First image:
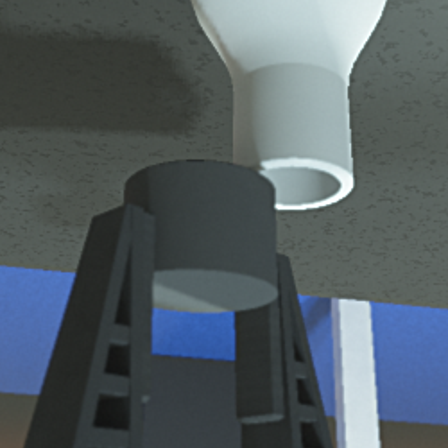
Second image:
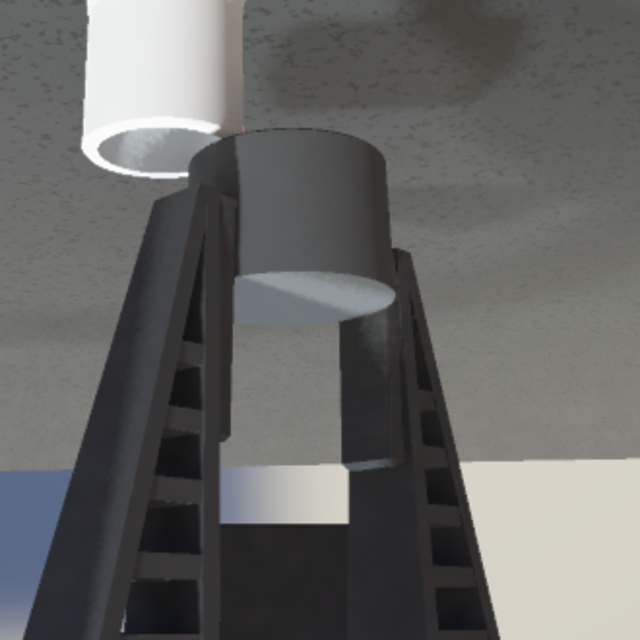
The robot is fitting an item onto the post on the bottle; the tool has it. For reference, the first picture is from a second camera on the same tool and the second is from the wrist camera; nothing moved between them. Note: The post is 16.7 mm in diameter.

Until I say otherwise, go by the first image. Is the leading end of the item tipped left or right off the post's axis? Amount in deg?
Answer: 0 degrees
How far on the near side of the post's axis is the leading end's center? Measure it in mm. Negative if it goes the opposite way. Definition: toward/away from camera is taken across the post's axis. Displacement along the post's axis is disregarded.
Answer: 2
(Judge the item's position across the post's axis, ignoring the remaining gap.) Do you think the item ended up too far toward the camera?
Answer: Yes
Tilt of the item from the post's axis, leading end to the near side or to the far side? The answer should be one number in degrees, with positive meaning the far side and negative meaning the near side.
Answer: -1
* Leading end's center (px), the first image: [199, 189]
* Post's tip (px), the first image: [292, 187]
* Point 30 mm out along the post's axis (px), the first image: [297, 415]
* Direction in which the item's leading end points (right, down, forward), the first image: [0.03, -0.89, 0.46]
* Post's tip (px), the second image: [163, 151]
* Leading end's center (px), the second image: [287, 165]
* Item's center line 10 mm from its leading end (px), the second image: [289, 259]
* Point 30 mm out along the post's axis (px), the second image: [158, 458]
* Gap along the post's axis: 1 mm
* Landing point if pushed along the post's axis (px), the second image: [286, 152]
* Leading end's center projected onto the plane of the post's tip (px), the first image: [200, 179]
